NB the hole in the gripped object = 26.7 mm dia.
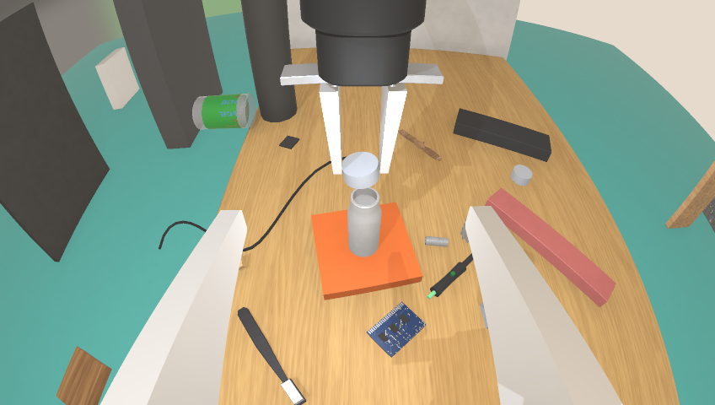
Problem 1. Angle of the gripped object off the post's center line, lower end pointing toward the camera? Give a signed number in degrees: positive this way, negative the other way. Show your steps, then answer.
Lower end at (361,176)
10 mm back along its center line: (360,167)
If it were straight, that would be at (362,167)
The difference has a component of 0.1 px toward the camera
At about 0.84 px/mm, that's 0.1 / 0.84 = 0.1 mm
Its tail end leans asin(0.1 / 10) = 1° that way, so its lower end points away from the camera
So: -1

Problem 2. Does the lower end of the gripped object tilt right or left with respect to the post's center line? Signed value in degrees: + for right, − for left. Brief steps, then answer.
Lower end at (361,176)
10 mm back along its center line: (360,167)
If it were straight, that would be at (362,167)
The difference has a component of 1.7 px left
At about 1.24 px/mm, that's 1.7 / 1.24 = 1.4 mm
Its tail end leans asin(1.4 / 10) = 8° that way, so its lower end points right
So: 8

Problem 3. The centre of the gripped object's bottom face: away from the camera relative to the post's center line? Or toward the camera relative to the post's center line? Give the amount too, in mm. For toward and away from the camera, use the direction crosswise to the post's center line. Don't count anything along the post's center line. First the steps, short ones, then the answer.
Lower end at (361,176), post at (364,196)
Gap along the axis ≈ 24.7 mm
Pushed straight on, it lands at (361,196)
Its miss has a component of 0.1 px away from the camera
Scale that way ≈ 0.84 px/mm
Offset = 0.1 / 0.84 = 0.1 mm
So: Away, 0.1 mm
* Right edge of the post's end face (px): (379,196)
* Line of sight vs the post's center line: 42°
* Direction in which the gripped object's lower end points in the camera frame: [0.13, 0.65, 0.75]
